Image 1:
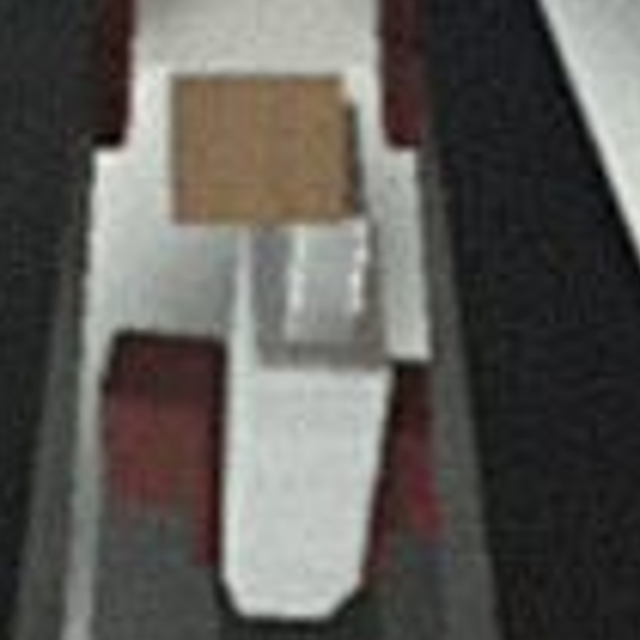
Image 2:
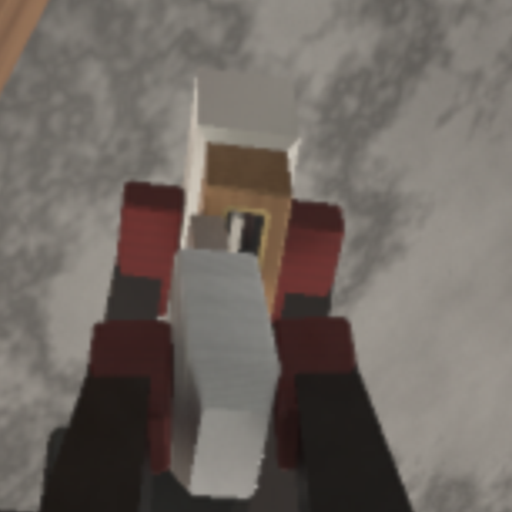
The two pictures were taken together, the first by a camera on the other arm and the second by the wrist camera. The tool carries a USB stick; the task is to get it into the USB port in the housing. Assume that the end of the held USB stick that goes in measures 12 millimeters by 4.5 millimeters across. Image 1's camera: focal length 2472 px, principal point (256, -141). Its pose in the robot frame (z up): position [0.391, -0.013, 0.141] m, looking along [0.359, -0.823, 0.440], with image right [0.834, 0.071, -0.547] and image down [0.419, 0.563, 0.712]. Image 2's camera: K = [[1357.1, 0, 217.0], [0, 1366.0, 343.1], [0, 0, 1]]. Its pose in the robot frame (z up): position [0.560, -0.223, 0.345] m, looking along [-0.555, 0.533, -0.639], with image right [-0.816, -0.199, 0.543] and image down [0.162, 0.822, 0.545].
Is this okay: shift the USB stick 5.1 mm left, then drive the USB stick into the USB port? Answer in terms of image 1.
Not yet. Tilt the USB stick's rear end 4° right, pivoting on its tip. Then make that move, and slide it straight in.

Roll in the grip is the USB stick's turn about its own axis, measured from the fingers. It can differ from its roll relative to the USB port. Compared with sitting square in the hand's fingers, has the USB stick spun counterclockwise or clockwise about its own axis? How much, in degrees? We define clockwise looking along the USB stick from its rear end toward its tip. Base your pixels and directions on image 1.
9° clockwise
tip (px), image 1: (331, 154)
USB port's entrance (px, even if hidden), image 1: (255, 135)
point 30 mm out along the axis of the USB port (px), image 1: (255, 444)
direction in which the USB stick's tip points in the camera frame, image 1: [0.07, -0.83, -0.56]
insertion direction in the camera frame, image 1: [0.00, -0.83, -0.56]
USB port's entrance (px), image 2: (239, 254)
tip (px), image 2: (200, 255)
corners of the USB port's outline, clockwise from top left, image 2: (227, 210), (265, 214), (251, 297), (215, 293)
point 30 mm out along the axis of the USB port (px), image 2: (245, 388)
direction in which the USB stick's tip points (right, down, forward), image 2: [-0.08, -0.55, 0.83]
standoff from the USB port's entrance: 2.0 mm
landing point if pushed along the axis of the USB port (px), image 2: (201, 248)
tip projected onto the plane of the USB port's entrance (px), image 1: (331, 132)

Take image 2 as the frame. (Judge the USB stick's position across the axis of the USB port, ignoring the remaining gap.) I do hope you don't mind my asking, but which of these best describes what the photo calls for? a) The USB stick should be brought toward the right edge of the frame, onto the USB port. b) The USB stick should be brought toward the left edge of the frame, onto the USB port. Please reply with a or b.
a
